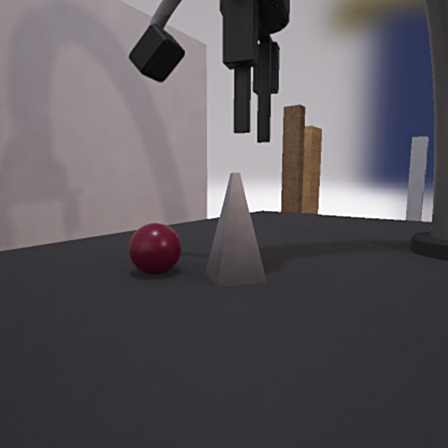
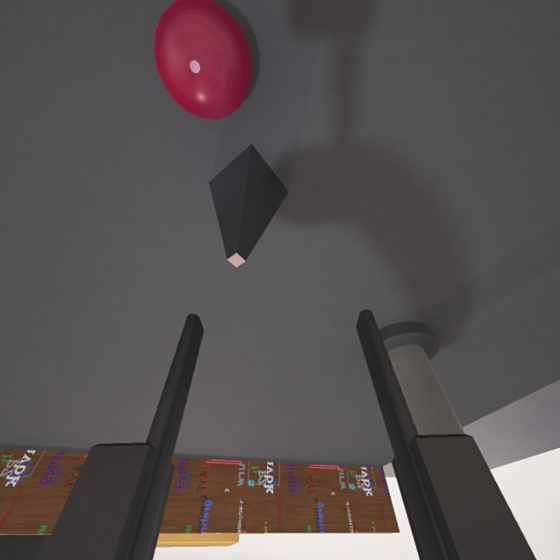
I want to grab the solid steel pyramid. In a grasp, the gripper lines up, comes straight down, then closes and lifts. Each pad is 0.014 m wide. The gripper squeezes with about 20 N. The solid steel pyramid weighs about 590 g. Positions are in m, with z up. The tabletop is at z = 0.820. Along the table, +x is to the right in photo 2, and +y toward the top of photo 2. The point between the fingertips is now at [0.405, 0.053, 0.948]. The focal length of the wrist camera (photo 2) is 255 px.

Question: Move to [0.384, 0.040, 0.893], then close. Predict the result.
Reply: The fingers miss it, and close on air.

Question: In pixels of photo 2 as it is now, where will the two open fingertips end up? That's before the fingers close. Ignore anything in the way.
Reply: [192, 268] and [300, 266]

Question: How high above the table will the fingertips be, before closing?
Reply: 0.073 m

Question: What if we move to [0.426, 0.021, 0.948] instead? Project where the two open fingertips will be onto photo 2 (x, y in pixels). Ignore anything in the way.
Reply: [253, 359] and [384, 356]

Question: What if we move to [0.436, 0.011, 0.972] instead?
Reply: [272, 413] and [414, 410]
